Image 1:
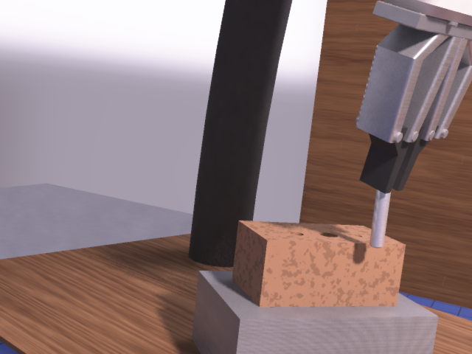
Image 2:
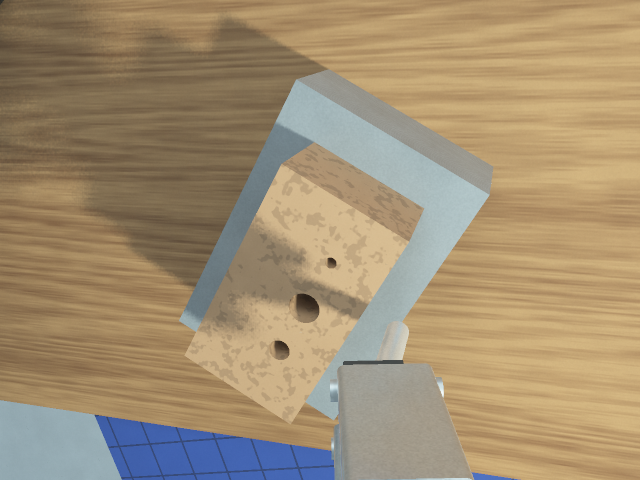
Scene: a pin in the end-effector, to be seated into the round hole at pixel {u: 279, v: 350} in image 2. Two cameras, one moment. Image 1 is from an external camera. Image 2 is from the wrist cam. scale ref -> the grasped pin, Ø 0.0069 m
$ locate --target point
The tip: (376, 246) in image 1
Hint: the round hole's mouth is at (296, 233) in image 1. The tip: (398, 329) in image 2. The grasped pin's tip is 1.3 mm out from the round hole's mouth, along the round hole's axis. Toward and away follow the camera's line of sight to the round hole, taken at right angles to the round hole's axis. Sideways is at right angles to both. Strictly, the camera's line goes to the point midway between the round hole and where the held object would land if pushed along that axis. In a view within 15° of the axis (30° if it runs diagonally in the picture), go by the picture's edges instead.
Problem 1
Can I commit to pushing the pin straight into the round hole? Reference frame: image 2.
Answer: No. Swing the pin's back end 2° to the left and 2° nearer to the camera, pivoting on its tip. Shift the pin 30.0 mm to the left and 29.2 mm further from the camera. Then push it straight in.
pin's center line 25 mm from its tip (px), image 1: (382, 198)
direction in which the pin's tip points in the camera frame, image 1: [-0.09, 0.98, 0.17]
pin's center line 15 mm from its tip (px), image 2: (390, 356)
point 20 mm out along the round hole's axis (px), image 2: (256, 382)
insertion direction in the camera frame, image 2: [0.28, -0.32, 0.90]
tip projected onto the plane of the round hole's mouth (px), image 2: (398, 327)
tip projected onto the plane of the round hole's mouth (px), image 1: (375, 249)
